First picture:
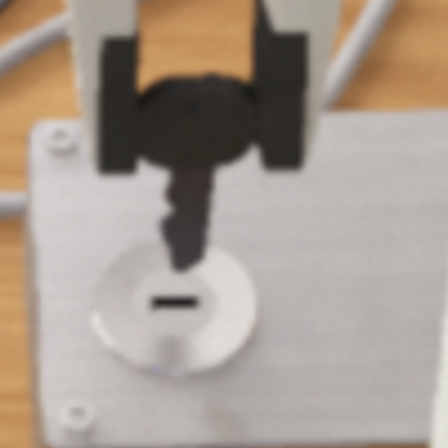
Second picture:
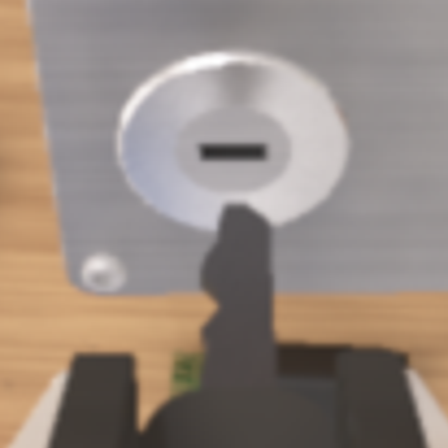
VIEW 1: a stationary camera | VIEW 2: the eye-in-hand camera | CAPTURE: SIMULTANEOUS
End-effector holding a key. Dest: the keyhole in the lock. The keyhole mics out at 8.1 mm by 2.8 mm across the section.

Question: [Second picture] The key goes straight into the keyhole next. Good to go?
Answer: Yes. It's lined up and straight, so slide it straight in.
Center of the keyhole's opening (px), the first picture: x=174, y=303
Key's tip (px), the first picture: x=179, y=266
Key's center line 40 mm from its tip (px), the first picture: x=197, y=101
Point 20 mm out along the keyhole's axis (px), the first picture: x=182, y=227
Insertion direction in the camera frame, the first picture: [0.01, 0.52, 0.85]
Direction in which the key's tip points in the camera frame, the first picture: [0.01, 0.52, 0.85]
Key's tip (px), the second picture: x=234, y=209
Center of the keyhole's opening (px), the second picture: x=233, y=151
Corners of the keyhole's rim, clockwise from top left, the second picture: x=198, y=142, x=268, y=142, x=267, y=159, x=199, y=160
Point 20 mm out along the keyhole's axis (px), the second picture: x=234, y=276
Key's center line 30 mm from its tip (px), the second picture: x=237, y=430
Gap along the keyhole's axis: 10 mm
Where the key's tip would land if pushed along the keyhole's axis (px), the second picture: x=234, y=151
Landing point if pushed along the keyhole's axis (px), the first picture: x=175, y=303
